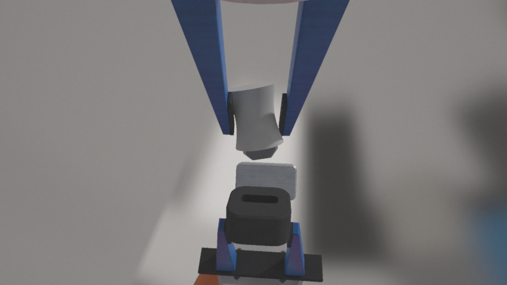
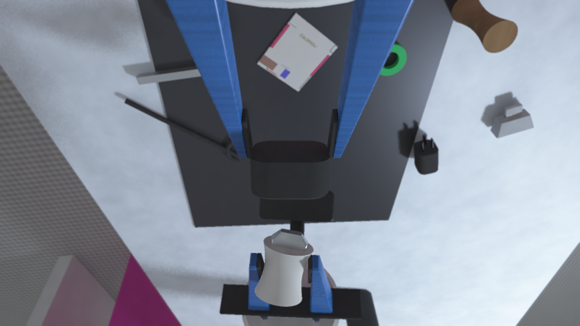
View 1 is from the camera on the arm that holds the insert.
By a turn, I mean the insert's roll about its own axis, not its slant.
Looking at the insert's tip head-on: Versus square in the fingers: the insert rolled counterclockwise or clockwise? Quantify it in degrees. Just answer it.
0 deg
